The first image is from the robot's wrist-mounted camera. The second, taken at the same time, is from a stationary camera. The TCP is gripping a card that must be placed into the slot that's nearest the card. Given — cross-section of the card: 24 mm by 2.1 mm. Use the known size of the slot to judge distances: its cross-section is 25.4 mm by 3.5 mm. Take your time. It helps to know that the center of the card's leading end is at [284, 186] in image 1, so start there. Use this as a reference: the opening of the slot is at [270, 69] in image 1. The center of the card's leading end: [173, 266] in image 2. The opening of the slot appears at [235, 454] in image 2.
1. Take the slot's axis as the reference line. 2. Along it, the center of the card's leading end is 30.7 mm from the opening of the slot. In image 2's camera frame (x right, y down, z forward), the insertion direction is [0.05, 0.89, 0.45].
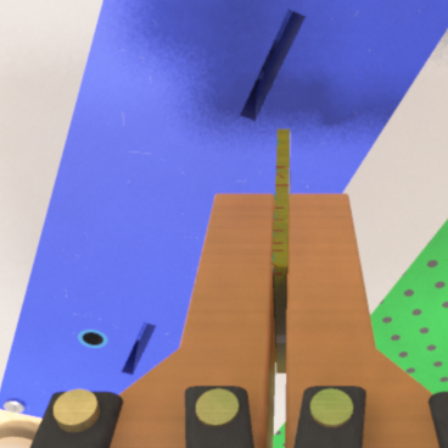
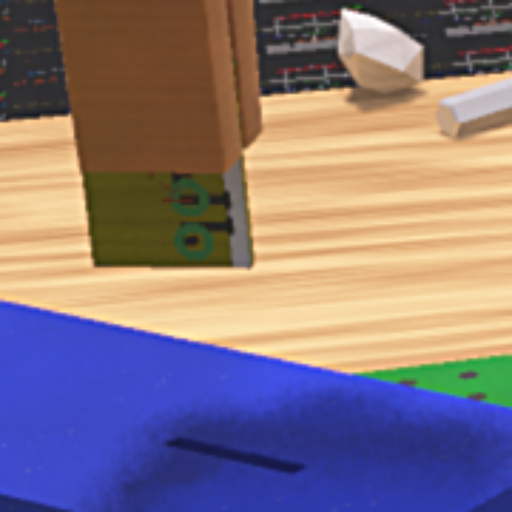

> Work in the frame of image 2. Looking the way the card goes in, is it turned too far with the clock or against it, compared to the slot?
Against it
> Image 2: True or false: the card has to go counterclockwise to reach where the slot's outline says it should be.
False.
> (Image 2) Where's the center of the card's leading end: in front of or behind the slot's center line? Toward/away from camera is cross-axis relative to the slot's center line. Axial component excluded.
in front
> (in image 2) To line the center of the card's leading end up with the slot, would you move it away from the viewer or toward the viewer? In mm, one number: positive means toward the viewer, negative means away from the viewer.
-1.0
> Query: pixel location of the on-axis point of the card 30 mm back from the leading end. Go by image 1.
[281, 314]
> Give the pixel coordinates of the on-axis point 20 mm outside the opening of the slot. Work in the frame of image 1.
[269, 127]
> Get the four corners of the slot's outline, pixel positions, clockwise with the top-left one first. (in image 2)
[163, 444], [178, 436], [307, 465], [292, 473]
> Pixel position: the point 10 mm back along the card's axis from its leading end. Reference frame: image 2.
[166, 200]
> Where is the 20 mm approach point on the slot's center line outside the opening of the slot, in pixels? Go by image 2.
[219, 328]
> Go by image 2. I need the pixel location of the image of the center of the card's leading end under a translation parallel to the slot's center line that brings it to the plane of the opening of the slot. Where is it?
[198, 461]
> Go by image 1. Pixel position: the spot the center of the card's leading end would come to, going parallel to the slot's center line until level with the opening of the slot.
[284, 90]
